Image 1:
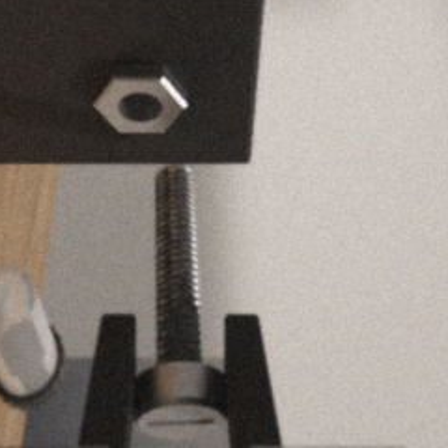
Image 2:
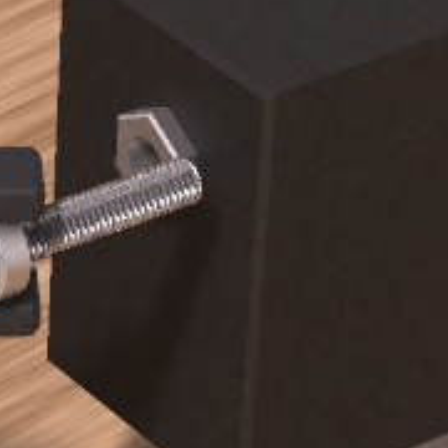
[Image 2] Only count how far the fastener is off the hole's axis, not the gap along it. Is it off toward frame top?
No
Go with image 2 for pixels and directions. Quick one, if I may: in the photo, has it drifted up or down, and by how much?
Down, 4 mm
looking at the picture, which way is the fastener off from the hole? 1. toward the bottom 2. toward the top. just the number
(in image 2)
1
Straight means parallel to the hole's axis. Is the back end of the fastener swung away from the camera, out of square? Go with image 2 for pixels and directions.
No
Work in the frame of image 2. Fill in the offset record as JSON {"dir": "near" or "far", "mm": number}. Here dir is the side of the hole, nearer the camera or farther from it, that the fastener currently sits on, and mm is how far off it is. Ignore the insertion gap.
{"dir": "near", "mm": 12}
